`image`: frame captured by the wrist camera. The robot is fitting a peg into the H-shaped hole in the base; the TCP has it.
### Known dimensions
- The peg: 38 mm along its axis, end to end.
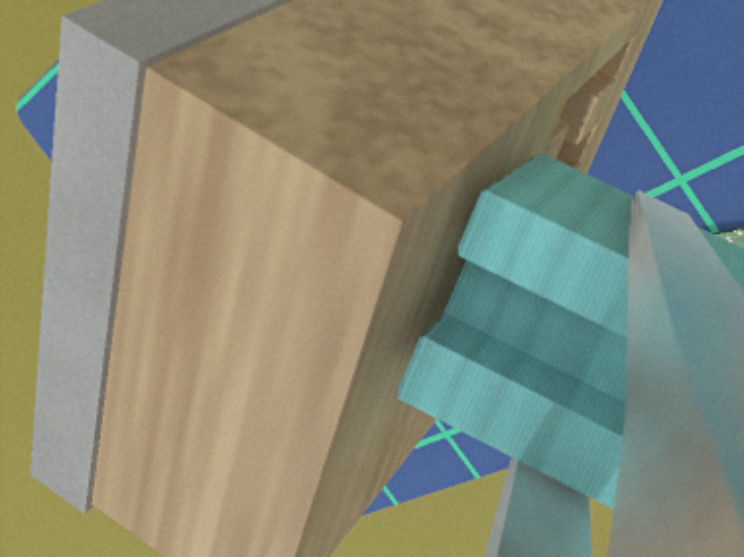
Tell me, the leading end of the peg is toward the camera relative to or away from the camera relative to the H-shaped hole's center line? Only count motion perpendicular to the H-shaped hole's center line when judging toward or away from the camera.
toward
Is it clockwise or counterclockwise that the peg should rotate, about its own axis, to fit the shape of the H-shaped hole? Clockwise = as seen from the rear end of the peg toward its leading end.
counterclockwise
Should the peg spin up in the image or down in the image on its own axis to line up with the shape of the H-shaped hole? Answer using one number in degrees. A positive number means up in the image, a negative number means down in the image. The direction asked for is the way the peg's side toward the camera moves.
-21
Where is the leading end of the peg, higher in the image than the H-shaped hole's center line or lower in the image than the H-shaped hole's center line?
lower
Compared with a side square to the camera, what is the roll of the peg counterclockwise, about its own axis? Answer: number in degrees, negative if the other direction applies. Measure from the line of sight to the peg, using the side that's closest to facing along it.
21
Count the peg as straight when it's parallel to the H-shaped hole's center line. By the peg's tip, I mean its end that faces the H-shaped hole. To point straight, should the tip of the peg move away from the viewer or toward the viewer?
away
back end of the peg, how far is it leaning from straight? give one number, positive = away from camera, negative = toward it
+3°
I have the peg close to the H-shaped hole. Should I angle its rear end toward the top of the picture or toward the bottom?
Bottom
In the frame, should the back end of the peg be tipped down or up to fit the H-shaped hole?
down
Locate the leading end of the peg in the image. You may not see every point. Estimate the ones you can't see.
(472, 262)
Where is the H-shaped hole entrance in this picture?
(574, 136)
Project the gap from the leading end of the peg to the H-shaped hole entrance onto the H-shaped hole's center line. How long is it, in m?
0.002 m
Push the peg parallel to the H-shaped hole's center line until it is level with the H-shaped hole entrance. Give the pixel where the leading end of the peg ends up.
(460, 255)
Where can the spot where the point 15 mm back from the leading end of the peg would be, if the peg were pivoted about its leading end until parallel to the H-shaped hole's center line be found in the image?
(566, 319)
